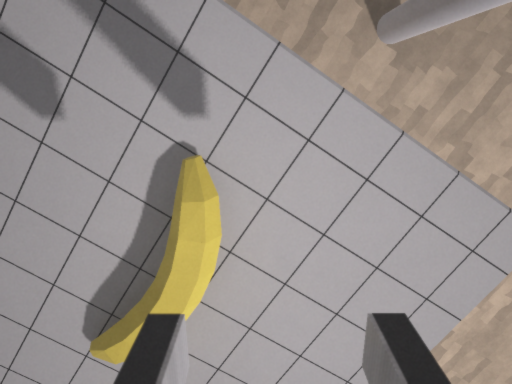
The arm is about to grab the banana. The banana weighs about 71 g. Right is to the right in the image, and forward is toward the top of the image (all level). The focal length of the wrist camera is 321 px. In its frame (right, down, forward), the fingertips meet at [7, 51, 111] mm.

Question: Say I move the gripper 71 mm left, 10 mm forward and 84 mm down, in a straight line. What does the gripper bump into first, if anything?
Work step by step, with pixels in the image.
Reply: Path of the gripper's tip: [275, 340] to [148, 219]
Height above the table: 91 mm to 7 mm
After 97 mm, a finger hits the banana at [213, 238].
Answer: The banana

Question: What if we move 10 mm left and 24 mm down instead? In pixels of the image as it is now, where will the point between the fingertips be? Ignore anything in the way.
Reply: [248, 297]

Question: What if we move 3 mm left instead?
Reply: [267, 340]

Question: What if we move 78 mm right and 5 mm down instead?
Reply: [491, 330]

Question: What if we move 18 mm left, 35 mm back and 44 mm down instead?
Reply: [235, 333]

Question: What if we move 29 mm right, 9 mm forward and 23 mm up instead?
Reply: [389, 375]

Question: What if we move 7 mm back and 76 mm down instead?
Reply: [269, 253]

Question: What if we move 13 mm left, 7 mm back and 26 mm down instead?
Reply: [243, 309]

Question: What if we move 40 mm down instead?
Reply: [271, 275]
